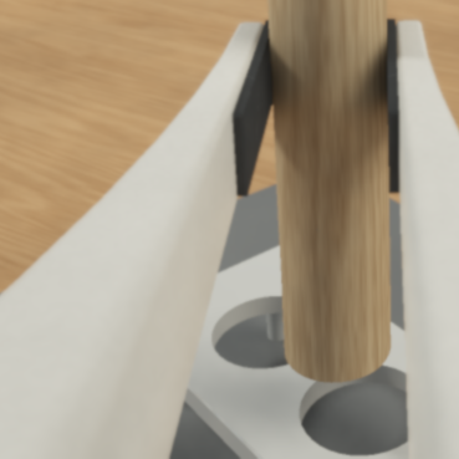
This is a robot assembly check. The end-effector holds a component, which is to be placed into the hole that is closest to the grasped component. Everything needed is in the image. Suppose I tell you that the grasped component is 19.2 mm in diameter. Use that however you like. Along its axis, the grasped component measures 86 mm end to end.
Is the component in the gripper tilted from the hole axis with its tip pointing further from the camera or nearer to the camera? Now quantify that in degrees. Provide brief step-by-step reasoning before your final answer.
Tip at (338, 346)
50 mm back along its center line: (330, 90)
If it were straight, that would be at (331, 91)
The difference has a component of 0.9 px further from the camera
At about 2.33 px/mm, that's 0.9 / 2.33 = 0.4 mm
Its tail end leans asin(0.4 / 50) = 0° that way
=> 0 deg

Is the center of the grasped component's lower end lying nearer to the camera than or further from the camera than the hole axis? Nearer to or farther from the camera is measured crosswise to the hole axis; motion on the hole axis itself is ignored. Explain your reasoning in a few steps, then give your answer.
Tip at (338, 346), hole at (364, 406)
Gap along the axis ≈ 12.9 mm
Pushed straight in, it lands at (339, 406)
Its miss has a component of 2.5 px further from the camera
Scale that way ≈ 3.82 px/mm
Offset = 2.5 / 3.82 = 0.7 mm
=> Further

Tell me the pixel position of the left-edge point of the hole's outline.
(299, 411)

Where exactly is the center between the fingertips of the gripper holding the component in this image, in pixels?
(331, 52)

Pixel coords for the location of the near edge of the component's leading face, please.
(338, 382)

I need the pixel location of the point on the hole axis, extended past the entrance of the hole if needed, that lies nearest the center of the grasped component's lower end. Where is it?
(362, 347)
